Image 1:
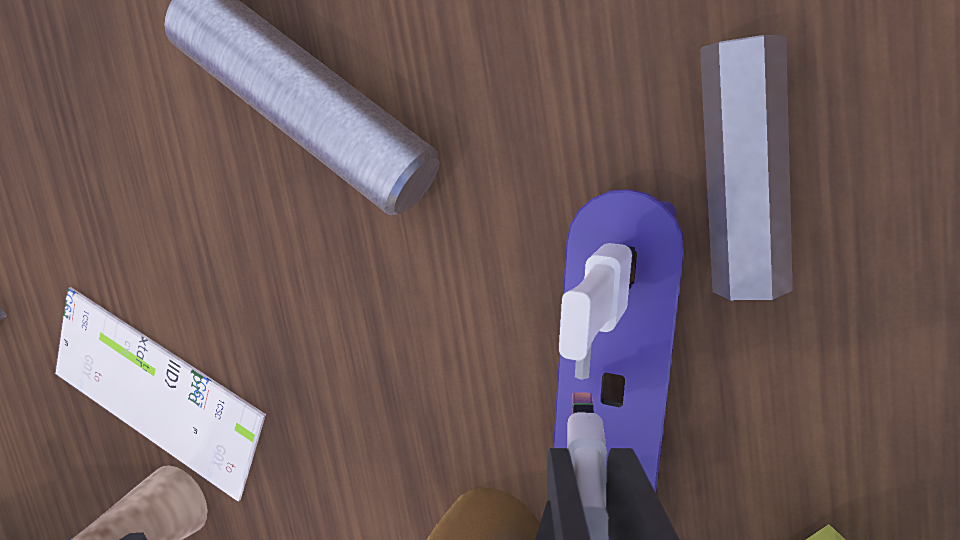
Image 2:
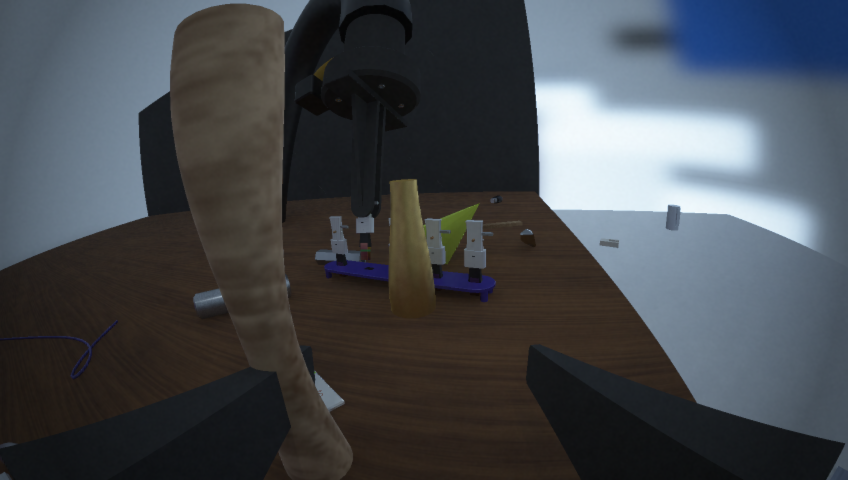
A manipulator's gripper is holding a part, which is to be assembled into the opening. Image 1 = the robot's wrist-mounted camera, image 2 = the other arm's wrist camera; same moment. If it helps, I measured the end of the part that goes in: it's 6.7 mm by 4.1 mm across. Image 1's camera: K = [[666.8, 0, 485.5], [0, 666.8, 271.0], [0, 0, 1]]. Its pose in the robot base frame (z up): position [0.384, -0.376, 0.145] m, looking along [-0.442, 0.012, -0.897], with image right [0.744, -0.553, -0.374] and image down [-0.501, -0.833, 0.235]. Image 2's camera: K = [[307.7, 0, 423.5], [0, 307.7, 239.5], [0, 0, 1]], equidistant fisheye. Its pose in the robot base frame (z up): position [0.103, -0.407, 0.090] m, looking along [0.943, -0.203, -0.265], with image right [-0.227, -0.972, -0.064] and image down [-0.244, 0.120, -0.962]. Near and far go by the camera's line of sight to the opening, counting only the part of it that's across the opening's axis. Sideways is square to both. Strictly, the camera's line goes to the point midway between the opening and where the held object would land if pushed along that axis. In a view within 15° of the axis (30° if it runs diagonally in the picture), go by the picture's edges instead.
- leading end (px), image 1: (581, 407)
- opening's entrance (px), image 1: (612, 390)
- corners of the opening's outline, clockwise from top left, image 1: (602, 371), (625, 376), (622, 408), (599, 403)
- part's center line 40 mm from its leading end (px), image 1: (588, 506)
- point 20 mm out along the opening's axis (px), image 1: (591, 431)
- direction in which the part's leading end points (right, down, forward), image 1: [0.11, -0.18, 0.98]
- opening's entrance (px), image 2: (369, 268)
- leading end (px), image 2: (365, 259)
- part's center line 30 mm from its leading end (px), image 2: (364, 219)
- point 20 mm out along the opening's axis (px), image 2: (366, 243)
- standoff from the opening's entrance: 8.7 mm
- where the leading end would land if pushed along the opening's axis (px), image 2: (367, 270)
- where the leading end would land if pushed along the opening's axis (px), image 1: (591, 390)

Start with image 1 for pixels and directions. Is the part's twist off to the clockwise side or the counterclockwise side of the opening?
counterclockwise

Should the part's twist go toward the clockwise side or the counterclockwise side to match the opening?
clockwise

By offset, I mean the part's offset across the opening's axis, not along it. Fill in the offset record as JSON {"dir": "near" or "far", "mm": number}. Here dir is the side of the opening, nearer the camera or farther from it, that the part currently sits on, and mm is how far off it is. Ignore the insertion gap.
{"dir": "far", "mm": 2.7}

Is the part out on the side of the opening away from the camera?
Yes

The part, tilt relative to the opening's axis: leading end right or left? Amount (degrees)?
left, 12 degrees

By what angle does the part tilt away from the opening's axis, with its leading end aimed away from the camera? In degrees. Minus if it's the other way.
10

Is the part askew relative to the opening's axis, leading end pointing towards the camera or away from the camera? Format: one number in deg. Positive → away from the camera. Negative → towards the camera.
10

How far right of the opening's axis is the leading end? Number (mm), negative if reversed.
-3.8

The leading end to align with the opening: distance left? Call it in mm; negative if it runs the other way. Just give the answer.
-3.8
